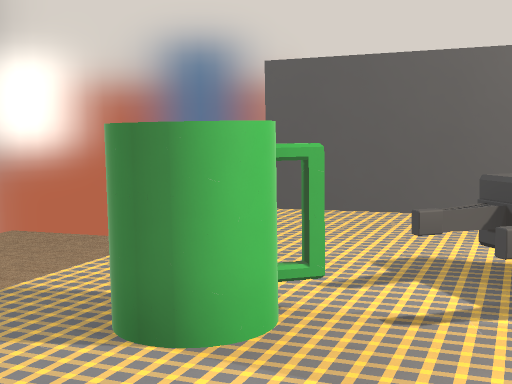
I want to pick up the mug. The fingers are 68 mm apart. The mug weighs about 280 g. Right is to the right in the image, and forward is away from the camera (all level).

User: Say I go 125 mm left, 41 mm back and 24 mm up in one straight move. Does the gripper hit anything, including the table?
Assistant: Yes.
